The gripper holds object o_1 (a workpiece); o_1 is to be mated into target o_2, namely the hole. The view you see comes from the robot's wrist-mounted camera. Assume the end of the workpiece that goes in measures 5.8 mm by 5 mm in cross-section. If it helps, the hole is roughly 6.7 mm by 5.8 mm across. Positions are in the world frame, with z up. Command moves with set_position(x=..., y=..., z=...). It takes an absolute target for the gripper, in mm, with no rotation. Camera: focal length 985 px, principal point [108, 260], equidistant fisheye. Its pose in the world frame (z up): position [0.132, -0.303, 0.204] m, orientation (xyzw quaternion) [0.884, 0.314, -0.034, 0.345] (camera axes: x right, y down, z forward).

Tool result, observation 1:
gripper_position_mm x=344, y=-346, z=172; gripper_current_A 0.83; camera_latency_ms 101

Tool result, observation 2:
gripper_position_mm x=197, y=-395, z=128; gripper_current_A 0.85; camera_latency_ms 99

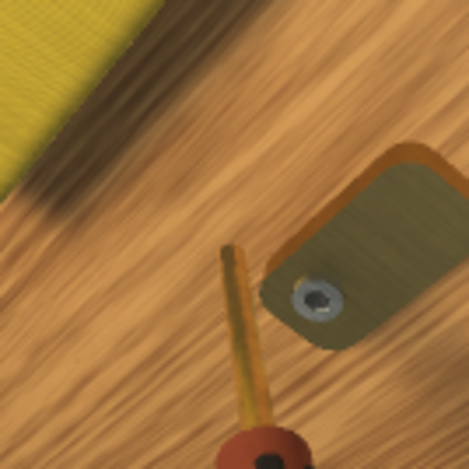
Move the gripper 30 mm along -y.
set_position(x=197, y=-425, z=128)
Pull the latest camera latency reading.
99 ms
